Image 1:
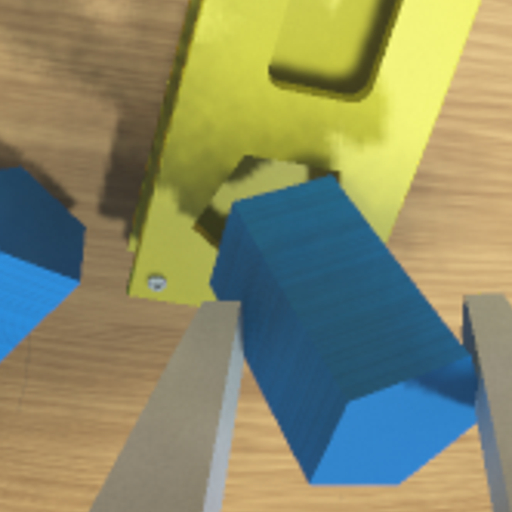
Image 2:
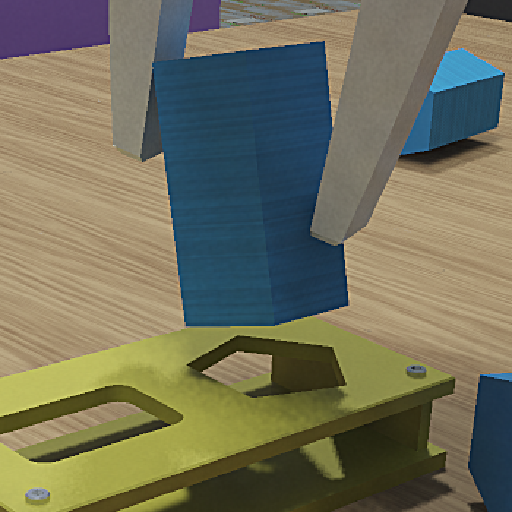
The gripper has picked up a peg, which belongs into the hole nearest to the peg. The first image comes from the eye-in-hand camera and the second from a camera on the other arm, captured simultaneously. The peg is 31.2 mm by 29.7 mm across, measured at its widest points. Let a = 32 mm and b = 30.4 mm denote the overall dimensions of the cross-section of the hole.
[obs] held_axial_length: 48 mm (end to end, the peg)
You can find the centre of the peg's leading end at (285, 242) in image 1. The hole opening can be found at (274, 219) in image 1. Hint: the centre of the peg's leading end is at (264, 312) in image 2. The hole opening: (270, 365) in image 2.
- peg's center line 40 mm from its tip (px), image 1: (381, 395)
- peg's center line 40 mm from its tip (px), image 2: (240, 96)
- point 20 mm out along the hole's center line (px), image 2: (276, 267)
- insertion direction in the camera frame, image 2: [-0.04, 0.88, 0.48]
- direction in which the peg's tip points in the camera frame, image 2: [0.12, 0.95, 0.29]
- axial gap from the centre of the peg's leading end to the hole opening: 11.7 mm
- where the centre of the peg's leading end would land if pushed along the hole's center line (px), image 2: (261, 368)
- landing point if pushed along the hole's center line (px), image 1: (276, 208)
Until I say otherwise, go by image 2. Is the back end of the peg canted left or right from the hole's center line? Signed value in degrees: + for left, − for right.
9
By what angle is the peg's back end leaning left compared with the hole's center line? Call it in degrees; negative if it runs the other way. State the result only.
9
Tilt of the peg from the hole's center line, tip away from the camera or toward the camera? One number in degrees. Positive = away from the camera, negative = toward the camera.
-11
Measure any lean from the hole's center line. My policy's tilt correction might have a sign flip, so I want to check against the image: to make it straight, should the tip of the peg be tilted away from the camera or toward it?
The tip should be tilted away from the camera.
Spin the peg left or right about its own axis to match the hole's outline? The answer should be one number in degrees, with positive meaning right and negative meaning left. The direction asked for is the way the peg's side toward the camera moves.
-19
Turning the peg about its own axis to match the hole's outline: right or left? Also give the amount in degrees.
left, 19 degrees
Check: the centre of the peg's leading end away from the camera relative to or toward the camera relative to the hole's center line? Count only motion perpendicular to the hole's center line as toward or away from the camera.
toward
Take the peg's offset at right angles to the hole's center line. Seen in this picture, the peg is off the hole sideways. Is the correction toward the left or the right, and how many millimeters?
Toward the right, 1.8 mm
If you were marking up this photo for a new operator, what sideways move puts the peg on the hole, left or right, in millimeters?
Right, 1.8 mm
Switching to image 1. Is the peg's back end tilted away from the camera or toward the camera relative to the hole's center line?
away
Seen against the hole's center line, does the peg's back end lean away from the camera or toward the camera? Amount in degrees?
away, 7 degrees
